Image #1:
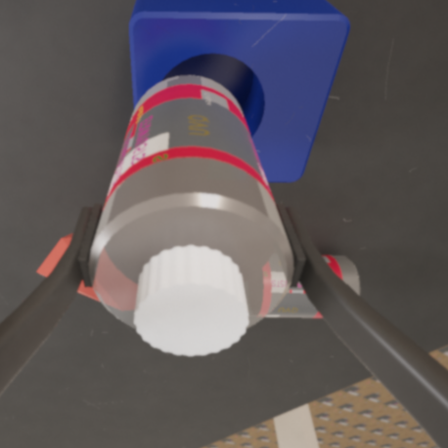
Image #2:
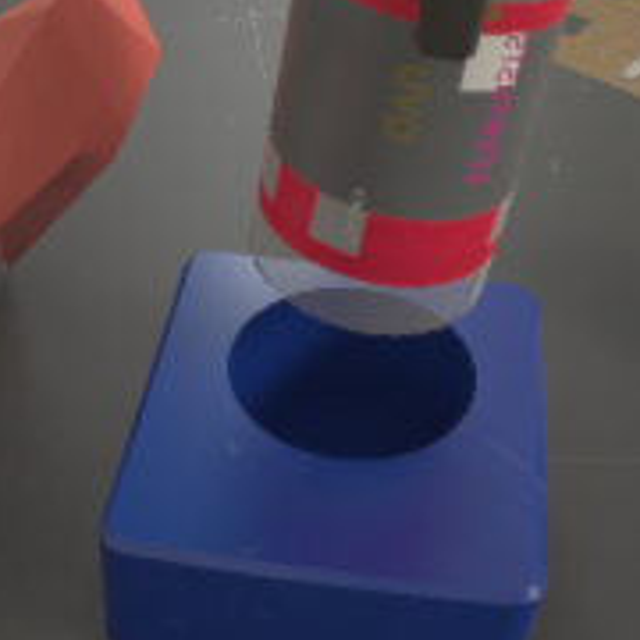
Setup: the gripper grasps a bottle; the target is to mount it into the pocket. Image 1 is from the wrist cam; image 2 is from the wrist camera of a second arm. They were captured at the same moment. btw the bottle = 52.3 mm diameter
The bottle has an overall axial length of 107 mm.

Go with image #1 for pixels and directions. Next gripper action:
Swing the bottle's tail end 7° away from the camera, pivoting on its leading end. Move the bottle 11 mm right and 2 mm away from the camera. Then push it straight in.
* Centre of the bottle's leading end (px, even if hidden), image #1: (187, 134)
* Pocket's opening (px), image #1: (208, 112)
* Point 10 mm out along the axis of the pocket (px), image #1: (209, 121)
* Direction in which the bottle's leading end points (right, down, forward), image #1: [0.02, -0.62, 0.78]
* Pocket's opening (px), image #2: (352, 367)
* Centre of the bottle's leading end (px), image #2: (365, 260)
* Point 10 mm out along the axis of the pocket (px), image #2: (356, 334)
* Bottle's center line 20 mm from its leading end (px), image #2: (384, 186)
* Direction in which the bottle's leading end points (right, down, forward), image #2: [-0.09, 0.85, 0.52]
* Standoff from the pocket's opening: 22 mm
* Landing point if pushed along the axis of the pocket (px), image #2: (356, 334)
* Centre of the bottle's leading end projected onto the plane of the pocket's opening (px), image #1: (185, 112)
